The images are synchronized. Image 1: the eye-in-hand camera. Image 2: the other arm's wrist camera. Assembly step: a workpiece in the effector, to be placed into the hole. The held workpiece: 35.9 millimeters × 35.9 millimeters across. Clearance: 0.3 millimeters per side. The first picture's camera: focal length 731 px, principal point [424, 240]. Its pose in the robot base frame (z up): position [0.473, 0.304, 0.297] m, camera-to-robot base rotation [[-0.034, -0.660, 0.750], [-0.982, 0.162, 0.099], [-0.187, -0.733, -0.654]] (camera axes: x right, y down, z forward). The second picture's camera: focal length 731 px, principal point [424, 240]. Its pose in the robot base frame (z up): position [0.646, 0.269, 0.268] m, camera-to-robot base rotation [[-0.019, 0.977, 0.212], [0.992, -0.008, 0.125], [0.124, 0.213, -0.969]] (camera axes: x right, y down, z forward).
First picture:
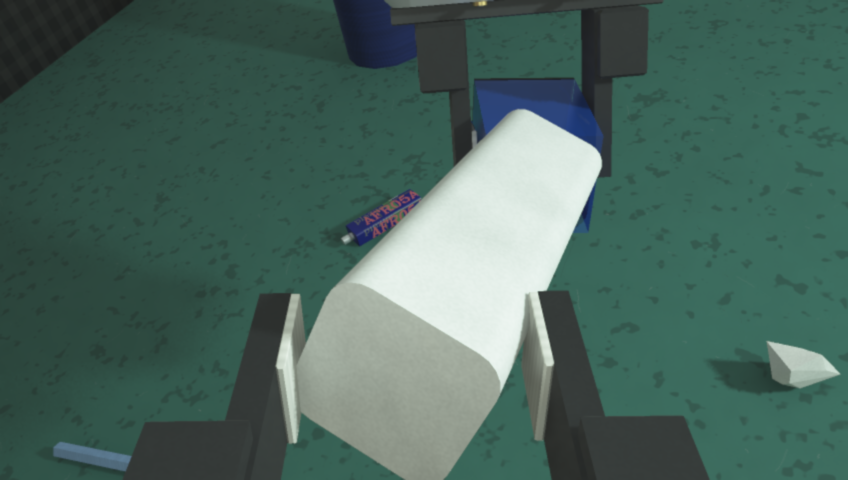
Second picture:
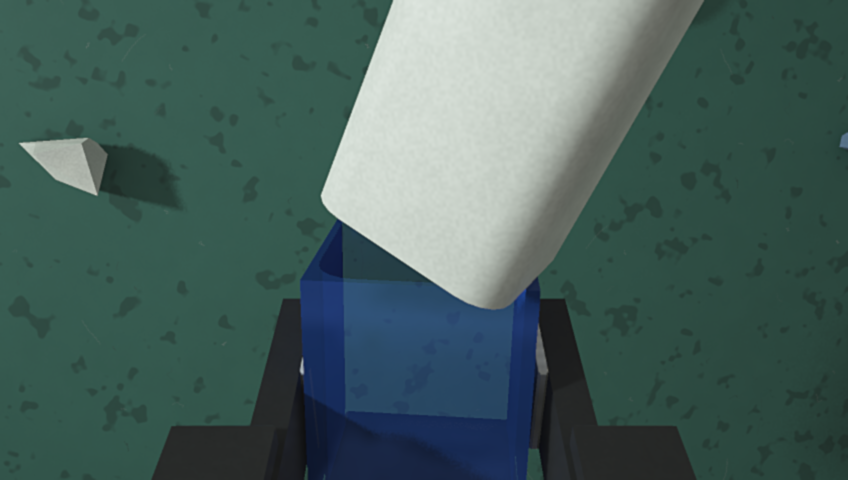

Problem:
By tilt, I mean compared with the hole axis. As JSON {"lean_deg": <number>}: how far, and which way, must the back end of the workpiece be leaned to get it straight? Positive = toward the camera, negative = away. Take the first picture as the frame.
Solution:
{"lean_deg": -17}
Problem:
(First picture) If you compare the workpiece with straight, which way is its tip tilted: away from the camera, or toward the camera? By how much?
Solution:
Away from the camera, 17 degrees
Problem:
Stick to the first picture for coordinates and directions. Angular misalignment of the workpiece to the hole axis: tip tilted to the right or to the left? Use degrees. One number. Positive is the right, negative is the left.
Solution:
17
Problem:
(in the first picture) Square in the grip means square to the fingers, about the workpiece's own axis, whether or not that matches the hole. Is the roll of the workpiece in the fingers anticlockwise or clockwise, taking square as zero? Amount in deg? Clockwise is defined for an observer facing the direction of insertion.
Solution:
clockwise, 24°
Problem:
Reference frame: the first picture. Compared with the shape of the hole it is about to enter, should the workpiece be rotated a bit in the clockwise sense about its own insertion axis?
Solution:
No
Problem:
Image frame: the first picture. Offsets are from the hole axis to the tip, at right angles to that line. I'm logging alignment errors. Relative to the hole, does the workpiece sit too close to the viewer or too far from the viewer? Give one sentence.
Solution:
It sits too close to the viewer.
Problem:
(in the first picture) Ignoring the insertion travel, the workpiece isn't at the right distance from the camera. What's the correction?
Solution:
Move it farther from the camera.
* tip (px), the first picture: [535, 173]
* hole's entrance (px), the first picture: [539, 187]
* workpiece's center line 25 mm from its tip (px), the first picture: [517, 199]
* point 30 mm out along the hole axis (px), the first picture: [554, 235]
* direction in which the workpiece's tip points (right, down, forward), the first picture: [0.35, -0.39, 0.85]
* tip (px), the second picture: [445, 224]
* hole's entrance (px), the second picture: [427, 245]
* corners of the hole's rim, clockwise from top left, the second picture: [347, 213], [519, 220], [530, 286], [310, 277]
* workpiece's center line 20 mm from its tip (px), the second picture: [493, 123]
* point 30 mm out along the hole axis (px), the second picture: [430, 84]
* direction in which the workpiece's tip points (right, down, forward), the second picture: [-0.37, 0.80, 0.47]
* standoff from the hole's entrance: 7.4 mm
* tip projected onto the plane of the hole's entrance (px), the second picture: [443, 264]
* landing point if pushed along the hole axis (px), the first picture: [531, 162]
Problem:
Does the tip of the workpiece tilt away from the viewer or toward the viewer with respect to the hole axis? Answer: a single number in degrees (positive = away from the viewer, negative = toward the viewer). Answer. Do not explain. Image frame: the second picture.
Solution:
11
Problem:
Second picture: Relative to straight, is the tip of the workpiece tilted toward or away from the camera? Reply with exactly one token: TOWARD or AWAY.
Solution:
AWAY
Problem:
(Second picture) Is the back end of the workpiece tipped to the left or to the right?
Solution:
right
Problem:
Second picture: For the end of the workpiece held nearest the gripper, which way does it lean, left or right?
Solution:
right
